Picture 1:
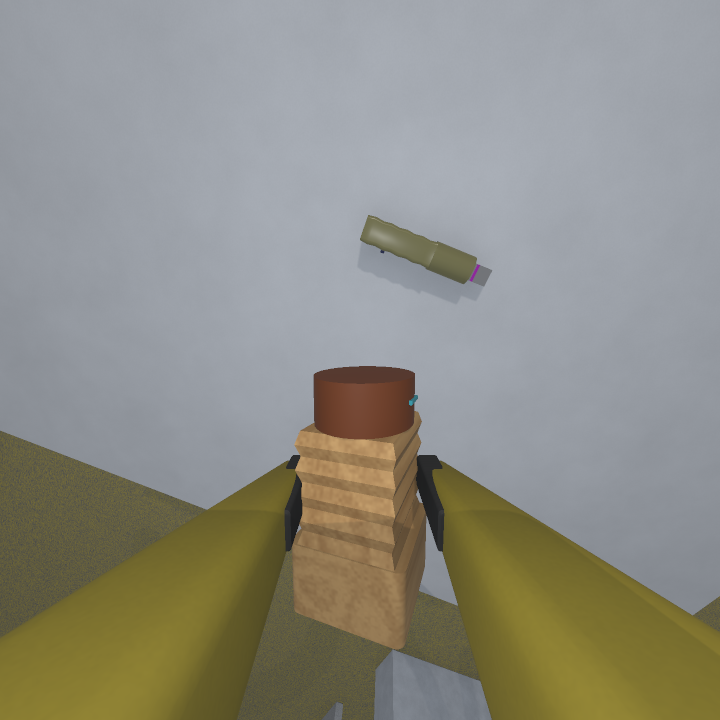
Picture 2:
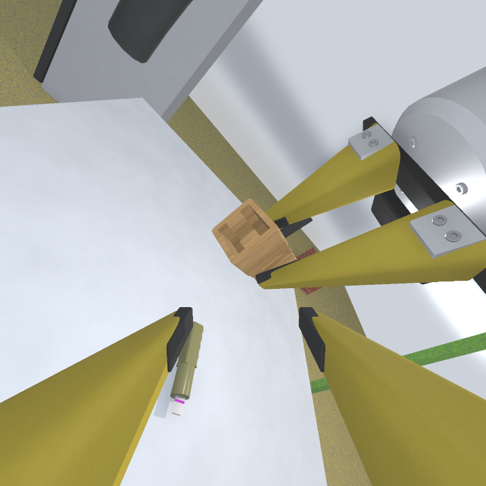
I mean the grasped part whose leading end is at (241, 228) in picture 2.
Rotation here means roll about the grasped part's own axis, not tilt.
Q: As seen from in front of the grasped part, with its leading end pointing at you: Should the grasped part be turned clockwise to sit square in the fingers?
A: yes
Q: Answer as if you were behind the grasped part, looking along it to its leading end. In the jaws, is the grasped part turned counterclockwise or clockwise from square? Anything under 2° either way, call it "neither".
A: clockwise
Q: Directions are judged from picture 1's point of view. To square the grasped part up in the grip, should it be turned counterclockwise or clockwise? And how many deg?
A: counterclockwise, 21°
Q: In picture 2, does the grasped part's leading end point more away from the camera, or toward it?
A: toward
